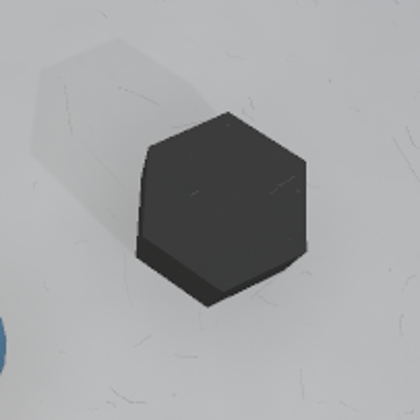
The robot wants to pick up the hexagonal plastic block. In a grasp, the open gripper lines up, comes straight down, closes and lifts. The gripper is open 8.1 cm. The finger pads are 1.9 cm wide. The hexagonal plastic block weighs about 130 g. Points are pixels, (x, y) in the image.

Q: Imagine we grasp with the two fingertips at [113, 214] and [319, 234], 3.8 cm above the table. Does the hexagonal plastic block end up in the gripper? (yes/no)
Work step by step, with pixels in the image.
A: Way in: clear.
The fingers overlap it by 0.4 cm from their tips.
Width at the pads: 6.2 cm
Once gripped, the pads press on it head-on.
Weight: about 130 g
Center of mass: [217, 211], 1.0 cm horizontally from the middle of where it's gripped
The pads can hold that.
Answer: yes
